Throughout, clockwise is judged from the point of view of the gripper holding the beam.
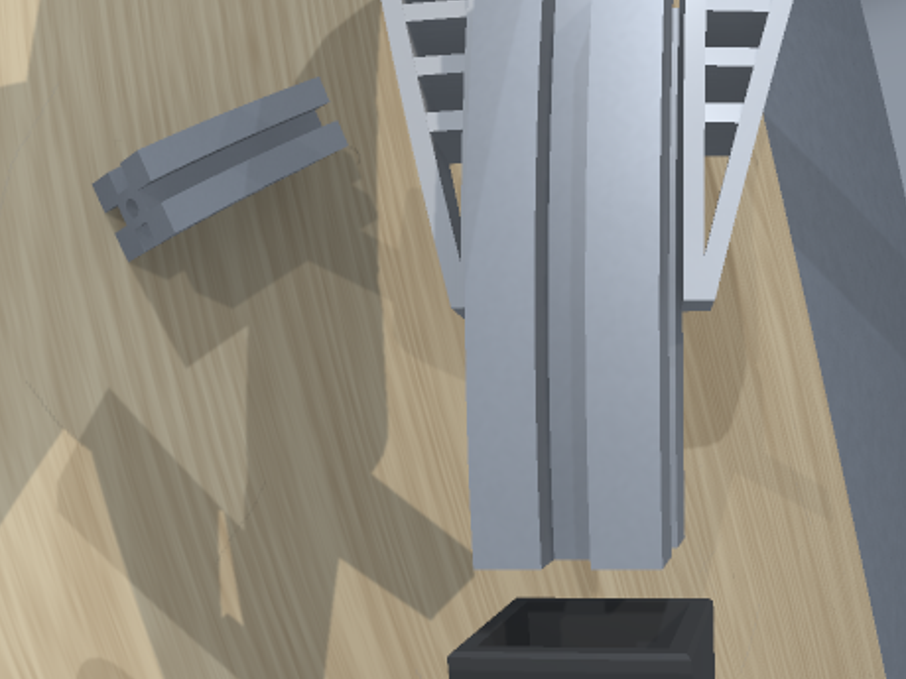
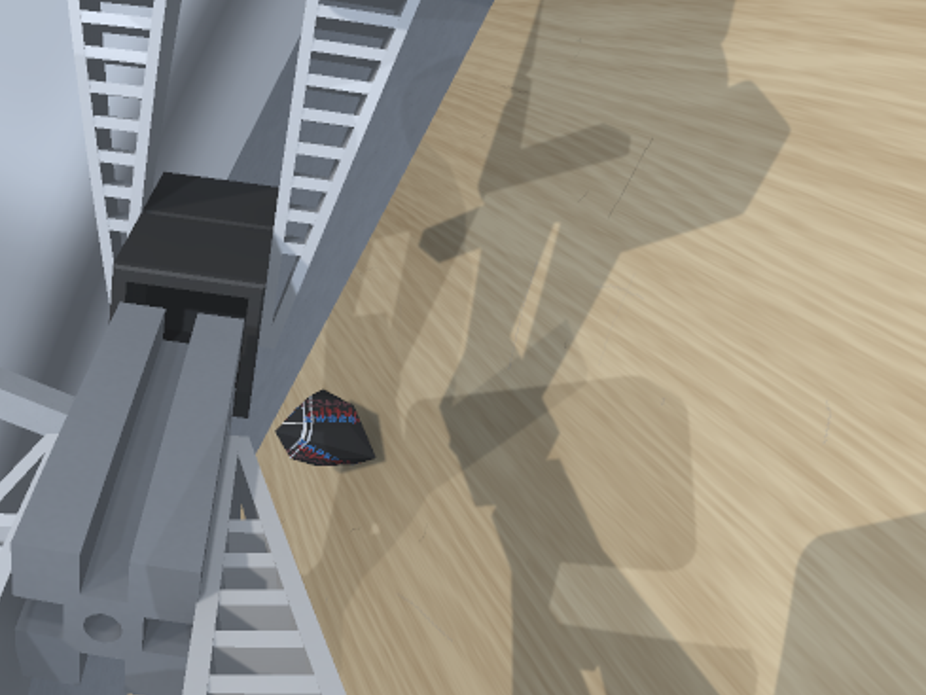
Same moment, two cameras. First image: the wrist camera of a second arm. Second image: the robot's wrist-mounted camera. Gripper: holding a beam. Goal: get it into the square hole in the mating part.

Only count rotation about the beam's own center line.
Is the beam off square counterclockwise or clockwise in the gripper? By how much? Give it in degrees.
Clockwise, 8.8 degrees
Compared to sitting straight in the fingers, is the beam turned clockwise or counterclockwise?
Clockwise
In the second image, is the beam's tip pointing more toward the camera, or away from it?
Away
